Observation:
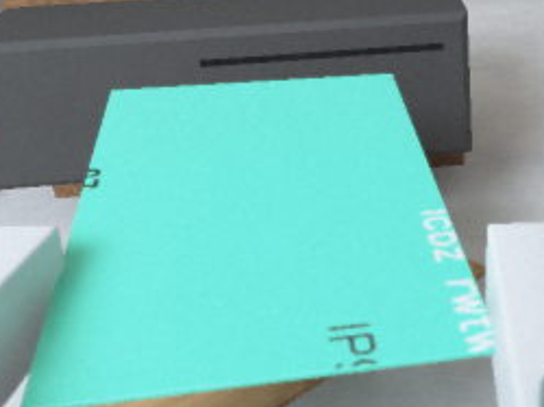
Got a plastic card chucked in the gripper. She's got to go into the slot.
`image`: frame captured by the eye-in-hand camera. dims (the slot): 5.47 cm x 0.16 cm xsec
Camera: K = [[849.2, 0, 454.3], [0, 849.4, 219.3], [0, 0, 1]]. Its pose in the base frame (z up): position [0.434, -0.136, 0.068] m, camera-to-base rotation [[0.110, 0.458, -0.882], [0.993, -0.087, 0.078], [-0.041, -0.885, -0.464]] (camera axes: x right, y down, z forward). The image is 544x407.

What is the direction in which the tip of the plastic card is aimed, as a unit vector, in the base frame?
[-0.99, -0.10, 0.09]
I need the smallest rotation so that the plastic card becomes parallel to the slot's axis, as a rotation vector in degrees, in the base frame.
[0, -5, -6]
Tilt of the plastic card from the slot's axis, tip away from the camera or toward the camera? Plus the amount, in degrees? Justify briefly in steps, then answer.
Tip at (256, 83)
50 mm back along its center line: (264, 216)
If it were straight, that would be at (223, 192)
The difference has a component of 17.4 px away from the camera
At about 6.05 px/mm, that's 17.4 / 6.05 = 2.9 mm
Its rear end leans asin(2.9 / 50) = 3° that way, so its tip points toward the camera
So: toward, 3 deg
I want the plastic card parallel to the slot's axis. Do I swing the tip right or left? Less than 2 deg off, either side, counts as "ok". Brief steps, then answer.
Tip at (256, 83)
50 mm back along its center line: (264, 216)
If it were straight, that would be at (223, 192)
The difference has a component of 44.4 px right
At about 6.99 px/mm, that's 44.4 / 6.99 = 6.4 mm
Its rear end leans asin(6.4 / 50) = 7° that way, so its tip points left
So: right
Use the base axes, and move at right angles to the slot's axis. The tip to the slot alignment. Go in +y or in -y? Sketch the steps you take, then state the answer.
Move right ≈ 12.4 mm, along [0.00, 0.95, -0.31]
Move away from the camera ≈ -1.4 mm, along [0.00, -0.31, -0.95]
y: 12.4 × 0.95 + -1.4 × -0.31 = 12.2 mm
So: +y
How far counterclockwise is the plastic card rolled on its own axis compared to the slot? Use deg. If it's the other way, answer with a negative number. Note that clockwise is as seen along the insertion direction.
-3
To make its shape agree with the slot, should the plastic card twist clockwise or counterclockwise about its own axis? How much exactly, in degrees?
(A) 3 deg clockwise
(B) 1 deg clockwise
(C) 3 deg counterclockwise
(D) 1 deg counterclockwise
C
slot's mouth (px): (323, 55)
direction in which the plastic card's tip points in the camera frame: [-0.21, -0.53, 0.82]
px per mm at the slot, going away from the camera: 4.3
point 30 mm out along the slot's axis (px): (319, 99)
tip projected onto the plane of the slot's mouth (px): (267, 48)
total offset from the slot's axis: 12.4 mm
